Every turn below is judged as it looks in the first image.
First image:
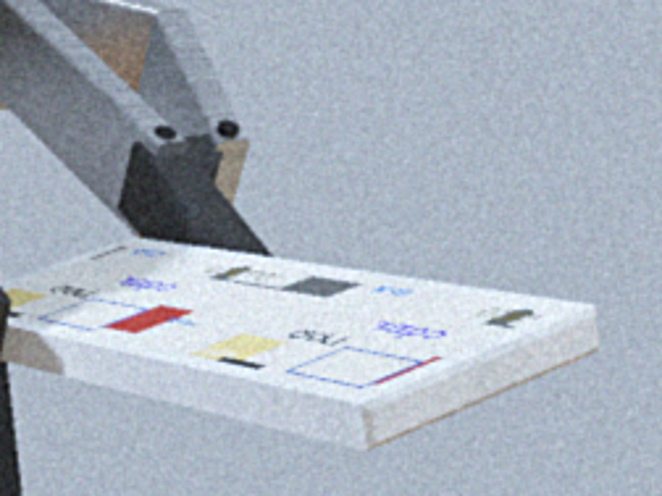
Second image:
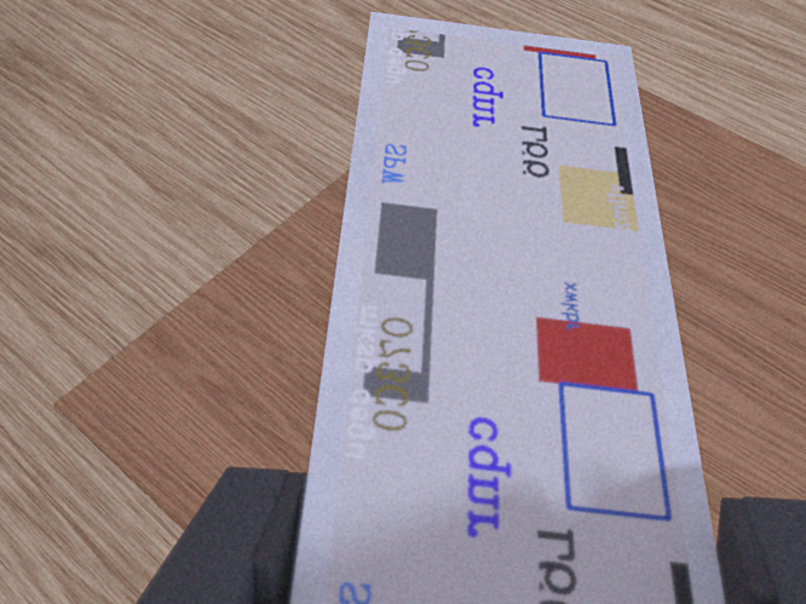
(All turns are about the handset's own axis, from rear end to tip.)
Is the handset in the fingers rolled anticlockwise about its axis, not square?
yes
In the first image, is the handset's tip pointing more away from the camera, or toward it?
toward
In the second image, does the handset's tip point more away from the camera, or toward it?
away
